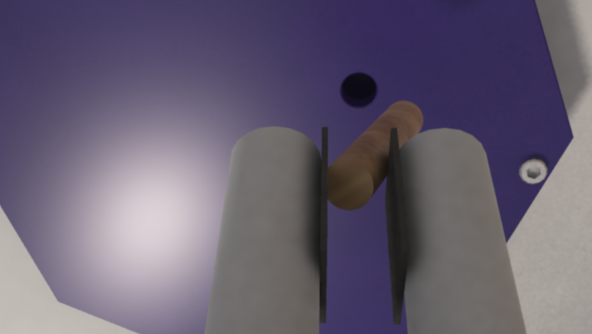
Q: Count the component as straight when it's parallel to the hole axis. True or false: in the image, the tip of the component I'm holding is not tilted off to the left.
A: True

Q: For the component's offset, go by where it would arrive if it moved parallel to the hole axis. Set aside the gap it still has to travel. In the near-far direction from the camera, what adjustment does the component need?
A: Move it farther from the camera.

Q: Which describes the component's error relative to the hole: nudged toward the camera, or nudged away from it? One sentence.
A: It's nudged toward the camera.

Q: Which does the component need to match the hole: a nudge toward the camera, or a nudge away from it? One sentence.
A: It needs a nudge away from the camera.

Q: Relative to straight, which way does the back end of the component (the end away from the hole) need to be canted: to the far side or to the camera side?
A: Far side

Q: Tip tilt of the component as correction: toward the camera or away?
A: As correction, the tip should be tilted 8° toward the camera.

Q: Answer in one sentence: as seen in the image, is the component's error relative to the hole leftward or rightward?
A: Its error is rightward.
